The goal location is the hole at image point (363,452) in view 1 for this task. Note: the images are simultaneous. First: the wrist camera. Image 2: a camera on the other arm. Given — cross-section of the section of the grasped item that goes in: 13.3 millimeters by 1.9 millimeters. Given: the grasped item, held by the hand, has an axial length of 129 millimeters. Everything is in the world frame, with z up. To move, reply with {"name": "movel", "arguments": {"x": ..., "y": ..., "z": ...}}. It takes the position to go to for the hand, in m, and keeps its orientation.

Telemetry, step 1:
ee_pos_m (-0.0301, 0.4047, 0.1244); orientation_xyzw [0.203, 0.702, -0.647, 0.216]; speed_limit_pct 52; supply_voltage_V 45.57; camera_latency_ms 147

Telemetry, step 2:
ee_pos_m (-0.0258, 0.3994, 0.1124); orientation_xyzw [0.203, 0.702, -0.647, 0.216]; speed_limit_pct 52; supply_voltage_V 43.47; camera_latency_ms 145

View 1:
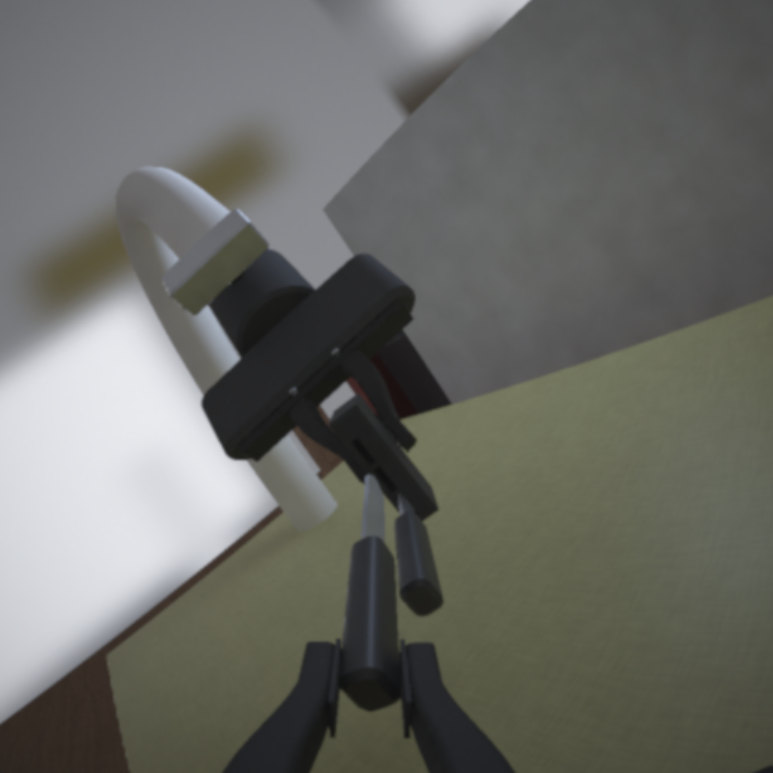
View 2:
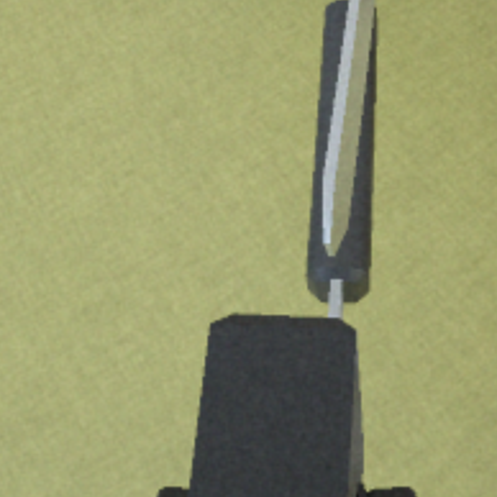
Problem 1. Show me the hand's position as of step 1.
(-0.0301, 0.4047, 0.1244)
